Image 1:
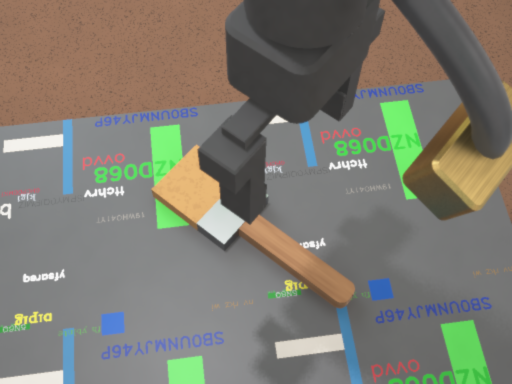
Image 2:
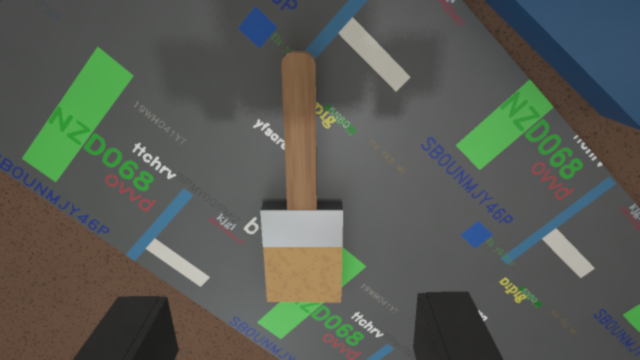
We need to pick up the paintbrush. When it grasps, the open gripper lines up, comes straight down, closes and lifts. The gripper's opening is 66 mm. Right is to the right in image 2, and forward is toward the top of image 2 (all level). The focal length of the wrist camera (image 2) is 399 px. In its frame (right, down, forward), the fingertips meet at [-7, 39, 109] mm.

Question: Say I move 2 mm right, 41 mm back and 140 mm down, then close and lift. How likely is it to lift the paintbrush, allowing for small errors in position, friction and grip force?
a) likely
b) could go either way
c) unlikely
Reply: b

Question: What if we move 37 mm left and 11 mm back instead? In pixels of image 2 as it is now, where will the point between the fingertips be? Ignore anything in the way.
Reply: [163, 350]

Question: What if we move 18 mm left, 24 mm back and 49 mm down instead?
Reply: [260, 283]

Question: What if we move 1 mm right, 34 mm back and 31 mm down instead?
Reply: [303, 334]
